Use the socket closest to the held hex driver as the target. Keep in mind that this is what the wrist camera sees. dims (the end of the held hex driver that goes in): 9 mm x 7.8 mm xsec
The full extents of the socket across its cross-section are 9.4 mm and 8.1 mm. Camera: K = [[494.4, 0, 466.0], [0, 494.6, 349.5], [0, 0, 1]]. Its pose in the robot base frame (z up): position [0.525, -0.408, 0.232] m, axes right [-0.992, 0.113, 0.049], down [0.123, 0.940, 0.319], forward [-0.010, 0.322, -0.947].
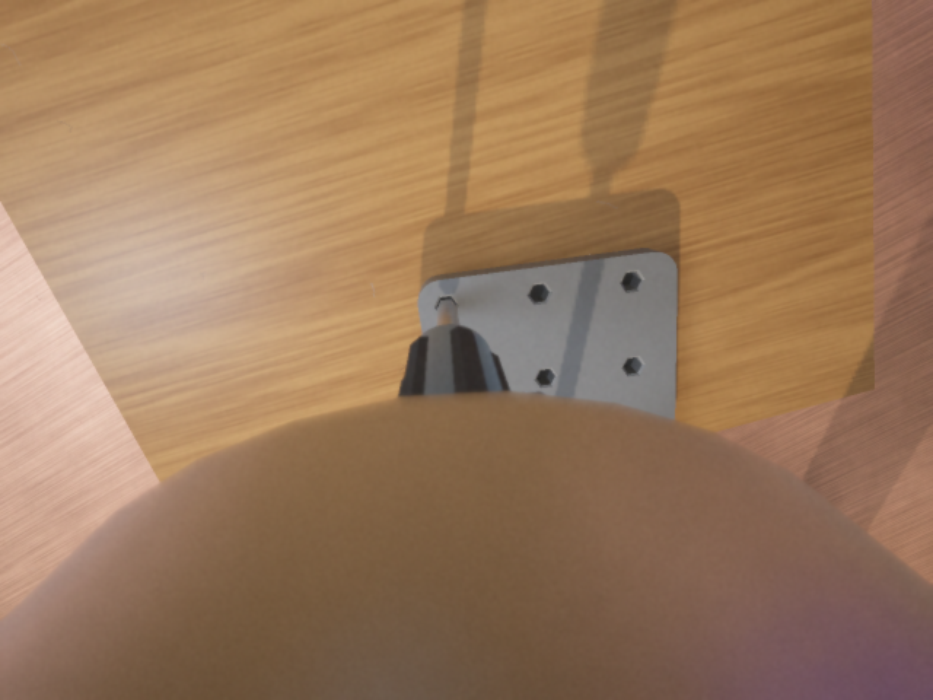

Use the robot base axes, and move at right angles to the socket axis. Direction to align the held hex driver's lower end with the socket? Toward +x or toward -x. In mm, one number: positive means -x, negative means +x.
0.0
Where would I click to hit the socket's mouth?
(446, 305)
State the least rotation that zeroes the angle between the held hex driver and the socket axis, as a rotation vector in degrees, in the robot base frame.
[-1, 0, 0]
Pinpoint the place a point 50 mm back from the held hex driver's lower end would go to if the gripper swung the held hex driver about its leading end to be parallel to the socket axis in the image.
(448, 342)
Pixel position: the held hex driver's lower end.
(446, 308)
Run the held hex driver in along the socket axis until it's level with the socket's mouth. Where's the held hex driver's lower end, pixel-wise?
(446, 305)
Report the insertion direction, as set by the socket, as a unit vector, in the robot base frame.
[0.00, 0.00, -1.00]
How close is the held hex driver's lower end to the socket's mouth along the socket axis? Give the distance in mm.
Can't tell exactly from nearly end-on: roughly 1 to 25 mm. A side view would settle it.
